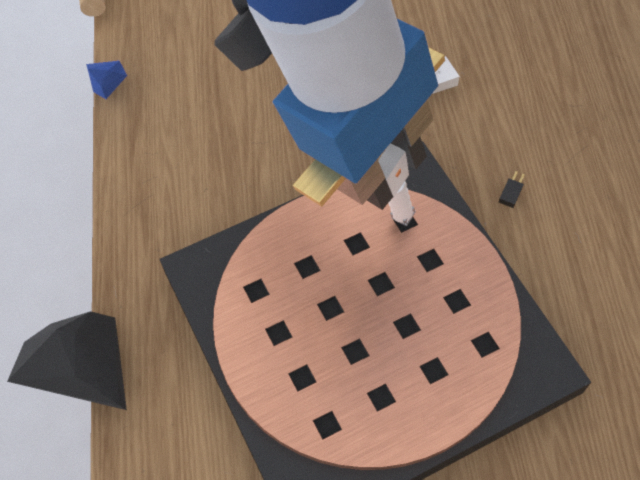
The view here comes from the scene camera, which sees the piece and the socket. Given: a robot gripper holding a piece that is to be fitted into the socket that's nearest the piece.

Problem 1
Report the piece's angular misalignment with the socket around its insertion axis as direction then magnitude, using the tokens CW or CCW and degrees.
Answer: CCW 28
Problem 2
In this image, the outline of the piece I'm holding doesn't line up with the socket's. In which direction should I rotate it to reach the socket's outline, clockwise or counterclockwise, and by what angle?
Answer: Clockwise, 28°.
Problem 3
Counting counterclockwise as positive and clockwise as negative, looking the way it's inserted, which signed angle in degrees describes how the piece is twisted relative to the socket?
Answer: 28°
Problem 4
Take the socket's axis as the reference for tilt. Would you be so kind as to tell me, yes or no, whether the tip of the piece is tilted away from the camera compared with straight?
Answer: Yes
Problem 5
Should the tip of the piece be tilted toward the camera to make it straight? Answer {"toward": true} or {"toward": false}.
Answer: {"toward": true}
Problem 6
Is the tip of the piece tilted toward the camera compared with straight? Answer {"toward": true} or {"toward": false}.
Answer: {"toward": false}
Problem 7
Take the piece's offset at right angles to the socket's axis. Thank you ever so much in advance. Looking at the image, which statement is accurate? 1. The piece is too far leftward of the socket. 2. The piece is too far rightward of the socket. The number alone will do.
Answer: 1
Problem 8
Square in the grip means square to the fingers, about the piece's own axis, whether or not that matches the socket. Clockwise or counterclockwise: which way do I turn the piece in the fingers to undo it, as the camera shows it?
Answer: clockwise
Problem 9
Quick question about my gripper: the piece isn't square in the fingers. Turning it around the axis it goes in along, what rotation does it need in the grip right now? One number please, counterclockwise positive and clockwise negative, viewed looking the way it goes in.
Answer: -6°
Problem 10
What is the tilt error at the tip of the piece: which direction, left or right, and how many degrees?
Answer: Right, 10°
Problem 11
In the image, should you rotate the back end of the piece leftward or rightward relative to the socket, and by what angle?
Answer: Rightward, 10°
